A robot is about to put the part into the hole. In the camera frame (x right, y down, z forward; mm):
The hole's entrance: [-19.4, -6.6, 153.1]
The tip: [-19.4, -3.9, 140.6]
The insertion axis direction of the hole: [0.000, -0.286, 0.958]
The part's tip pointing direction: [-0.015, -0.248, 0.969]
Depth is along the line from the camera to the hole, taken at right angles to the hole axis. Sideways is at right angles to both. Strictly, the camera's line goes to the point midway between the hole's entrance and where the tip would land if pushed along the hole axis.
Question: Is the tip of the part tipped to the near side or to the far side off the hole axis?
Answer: Far side
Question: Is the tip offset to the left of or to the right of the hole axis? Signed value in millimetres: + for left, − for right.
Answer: 0.5
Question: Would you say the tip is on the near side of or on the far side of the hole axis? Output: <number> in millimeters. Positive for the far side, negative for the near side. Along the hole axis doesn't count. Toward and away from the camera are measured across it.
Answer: -0.8
